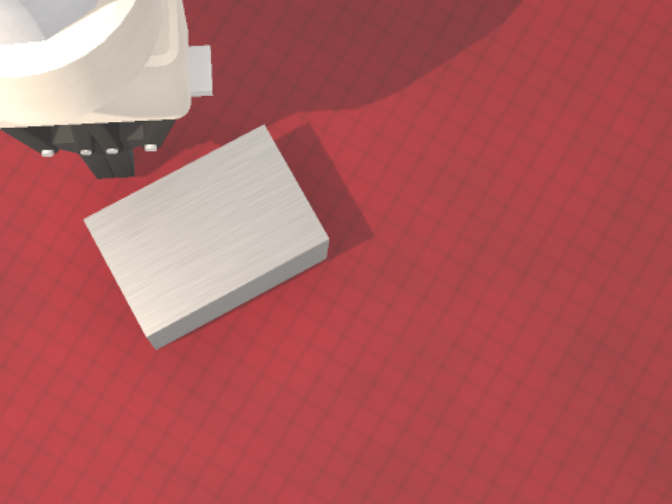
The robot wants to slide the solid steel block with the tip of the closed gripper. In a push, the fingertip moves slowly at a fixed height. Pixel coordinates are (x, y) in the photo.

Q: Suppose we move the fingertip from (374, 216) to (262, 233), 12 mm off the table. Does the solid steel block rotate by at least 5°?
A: No
